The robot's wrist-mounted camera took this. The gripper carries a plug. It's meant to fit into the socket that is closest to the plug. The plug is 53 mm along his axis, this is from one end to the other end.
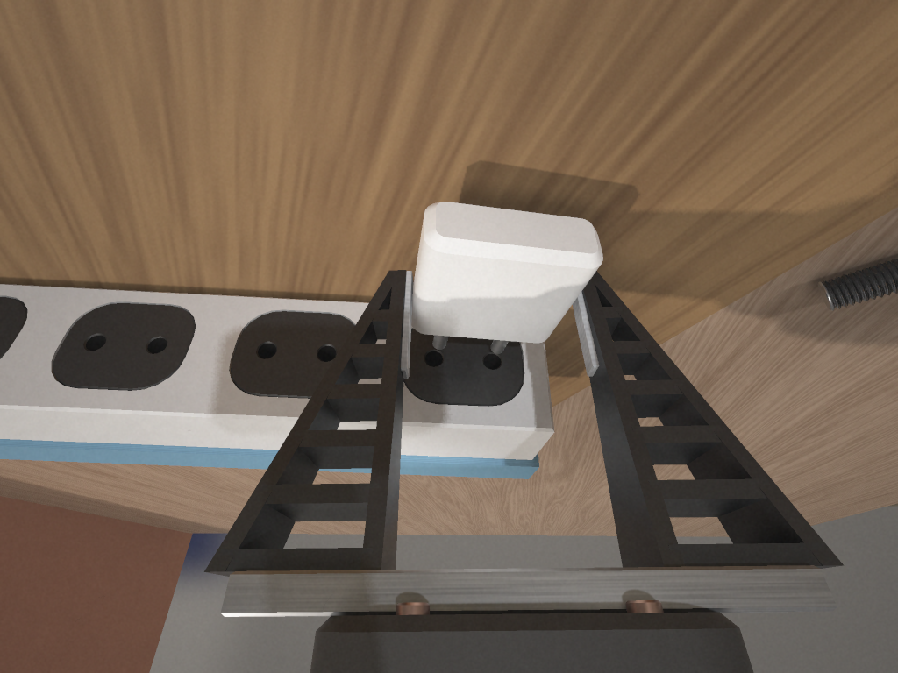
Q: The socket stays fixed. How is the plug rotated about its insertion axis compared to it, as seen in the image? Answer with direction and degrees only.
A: counterclockwise 2 degrees
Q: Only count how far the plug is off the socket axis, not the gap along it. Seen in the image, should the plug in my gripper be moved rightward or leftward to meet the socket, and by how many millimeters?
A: Leftward, 0.8 mm
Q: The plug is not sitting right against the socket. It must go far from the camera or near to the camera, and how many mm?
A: Near to the camera, by 3.6 mm.
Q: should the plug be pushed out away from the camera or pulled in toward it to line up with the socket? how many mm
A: pulled in toward the camera, 3.6 mm
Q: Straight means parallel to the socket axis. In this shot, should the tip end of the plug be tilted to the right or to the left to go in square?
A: It should be tilted to the right.
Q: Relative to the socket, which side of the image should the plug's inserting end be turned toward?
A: Right
